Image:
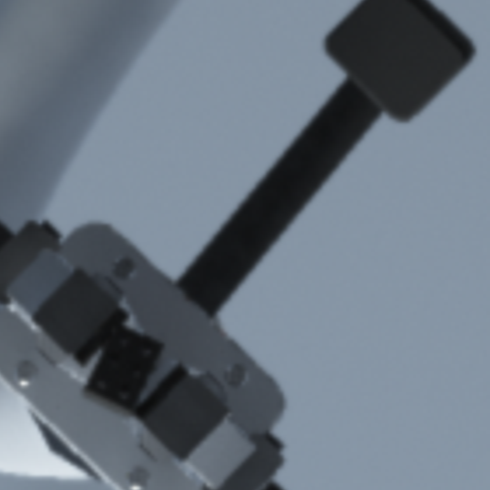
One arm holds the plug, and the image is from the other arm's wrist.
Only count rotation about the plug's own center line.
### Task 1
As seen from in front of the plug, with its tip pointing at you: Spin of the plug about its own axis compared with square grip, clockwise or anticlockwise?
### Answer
anticlockwise
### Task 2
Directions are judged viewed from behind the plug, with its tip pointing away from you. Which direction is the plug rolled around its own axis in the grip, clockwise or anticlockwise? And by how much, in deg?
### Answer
clockwise, 17 deg
